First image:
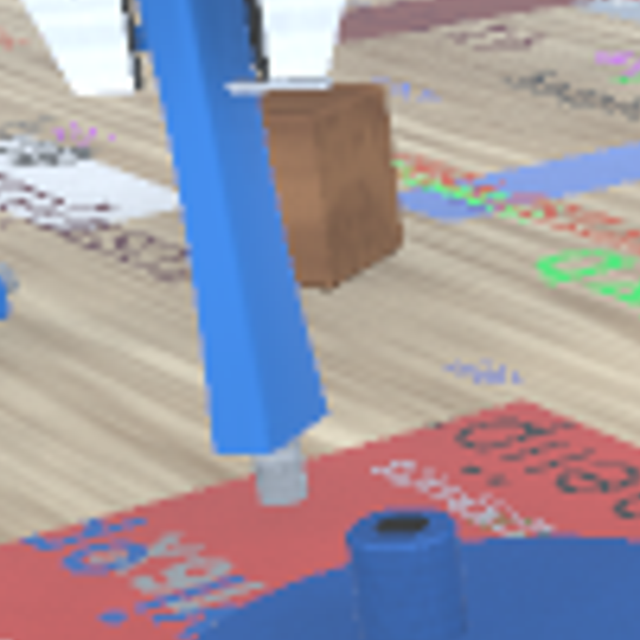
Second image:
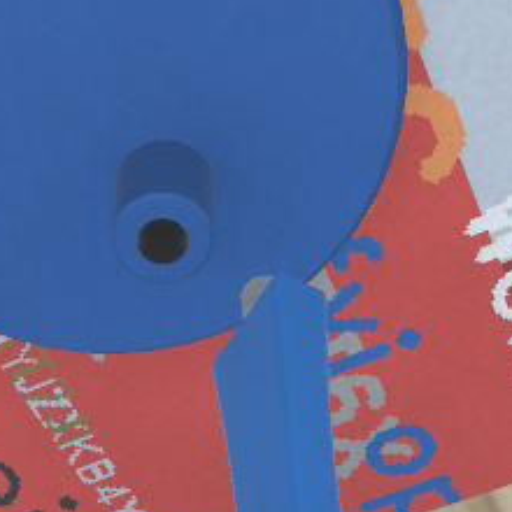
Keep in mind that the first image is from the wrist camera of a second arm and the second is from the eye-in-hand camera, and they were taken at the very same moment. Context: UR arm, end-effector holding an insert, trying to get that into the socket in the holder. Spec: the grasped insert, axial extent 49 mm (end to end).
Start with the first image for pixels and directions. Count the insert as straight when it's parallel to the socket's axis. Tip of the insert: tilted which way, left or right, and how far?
2° to the right
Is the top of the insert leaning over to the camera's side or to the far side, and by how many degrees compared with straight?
To the far side, 3 degrees.
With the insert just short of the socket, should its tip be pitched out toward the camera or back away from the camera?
Back away from the camera
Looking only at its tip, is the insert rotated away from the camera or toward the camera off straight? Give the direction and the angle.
Toward the camera, 3°
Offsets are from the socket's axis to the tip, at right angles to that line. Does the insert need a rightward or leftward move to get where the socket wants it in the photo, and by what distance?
Rightward, 8.4 mm
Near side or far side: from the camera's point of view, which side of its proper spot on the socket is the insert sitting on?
Far side
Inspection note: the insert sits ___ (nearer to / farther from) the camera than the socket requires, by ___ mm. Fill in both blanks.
Farther from, 3.4 mm
